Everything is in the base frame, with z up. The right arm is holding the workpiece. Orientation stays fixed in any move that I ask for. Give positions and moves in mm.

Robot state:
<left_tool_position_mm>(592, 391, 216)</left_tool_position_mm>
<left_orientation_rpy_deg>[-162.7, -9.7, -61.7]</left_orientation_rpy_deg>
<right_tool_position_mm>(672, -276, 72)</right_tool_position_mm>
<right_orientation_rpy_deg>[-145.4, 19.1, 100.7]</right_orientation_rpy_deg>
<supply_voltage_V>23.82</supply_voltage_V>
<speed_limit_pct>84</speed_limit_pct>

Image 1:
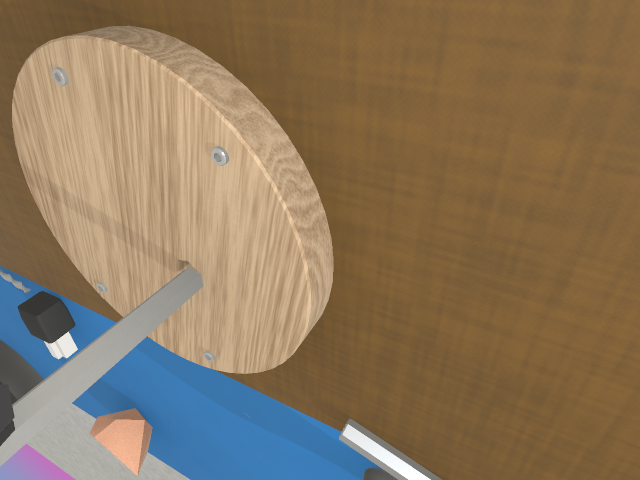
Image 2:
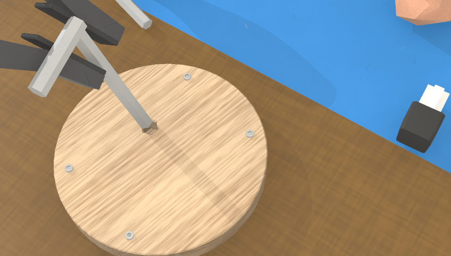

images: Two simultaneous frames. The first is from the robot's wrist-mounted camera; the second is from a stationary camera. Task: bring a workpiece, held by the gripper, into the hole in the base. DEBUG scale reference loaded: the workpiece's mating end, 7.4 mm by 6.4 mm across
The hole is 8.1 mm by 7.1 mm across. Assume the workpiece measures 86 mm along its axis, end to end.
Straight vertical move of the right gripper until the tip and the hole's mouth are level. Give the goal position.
(672, -276, 71)
